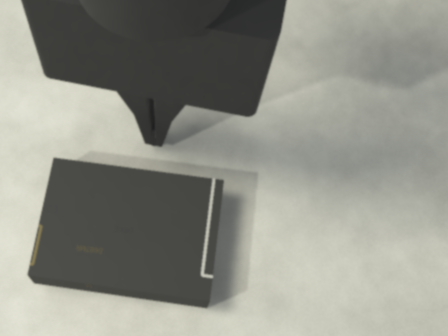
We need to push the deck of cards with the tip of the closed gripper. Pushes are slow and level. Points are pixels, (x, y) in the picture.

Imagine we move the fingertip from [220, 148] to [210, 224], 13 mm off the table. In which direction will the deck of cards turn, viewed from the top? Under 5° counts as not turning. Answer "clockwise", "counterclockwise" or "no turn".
clockwise
